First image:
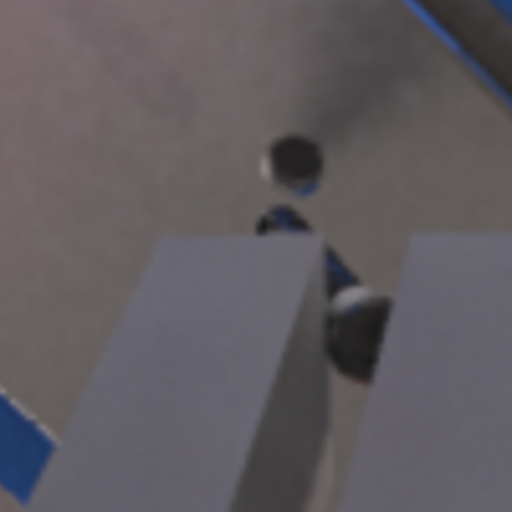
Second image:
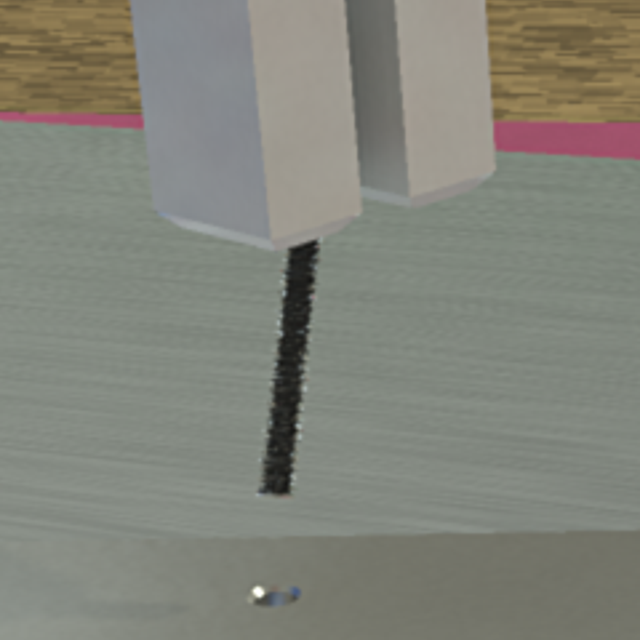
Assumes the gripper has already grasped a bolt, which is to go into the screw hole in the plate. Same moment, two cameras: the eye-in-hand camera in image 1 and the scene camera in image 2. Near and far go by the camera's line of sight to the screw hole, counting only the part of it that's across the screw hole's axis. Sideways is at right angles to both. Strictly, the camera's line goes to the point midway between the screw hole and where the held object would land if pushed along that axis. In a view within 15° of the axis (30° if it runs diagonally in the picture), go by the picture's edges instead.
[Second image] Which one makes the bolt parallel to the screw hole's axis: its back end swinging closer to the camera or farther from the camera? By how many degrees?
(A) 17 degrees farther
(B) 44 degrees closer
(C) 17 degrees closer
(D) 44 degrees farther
C
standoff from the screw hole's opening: 8 mm
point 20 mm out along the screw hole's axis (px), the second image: (251, 335)
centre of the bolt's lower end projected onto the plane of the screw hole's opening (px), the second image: (284, 598)
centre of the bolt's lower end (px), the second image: (275, 496)
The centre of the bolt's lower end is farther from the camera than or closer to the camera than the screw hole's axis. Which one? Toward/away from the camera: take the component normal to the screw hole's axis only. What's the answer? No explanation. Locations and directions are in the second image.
closer
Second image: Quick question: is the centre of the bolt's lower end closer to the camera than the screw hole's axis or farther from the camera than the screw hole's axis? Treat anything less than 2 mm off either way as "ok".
ok
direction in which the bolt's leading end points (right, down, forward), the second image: [-0.12, 0.97, 0.20]
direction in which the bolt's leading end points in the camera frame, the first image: [-0.36, -0.19, 0.91]
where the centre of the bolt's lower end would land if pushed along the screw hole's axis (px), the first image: (297, 181)
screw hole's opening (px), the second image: (274, 595)
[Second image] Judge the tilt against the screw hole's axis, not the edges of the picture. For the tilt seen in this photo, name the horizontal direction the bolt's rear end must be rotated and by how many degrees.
Left, 12°
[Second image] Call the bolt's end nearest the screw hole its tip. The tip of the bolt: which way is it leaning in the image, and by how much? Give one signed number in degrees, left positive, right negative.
12°
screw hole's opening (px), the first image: (295, 165)
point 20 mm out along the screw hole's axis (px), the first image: (247, 291)
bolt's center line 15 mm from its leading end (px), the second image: (299, 287)
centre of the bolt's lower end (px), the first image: (279, 229)
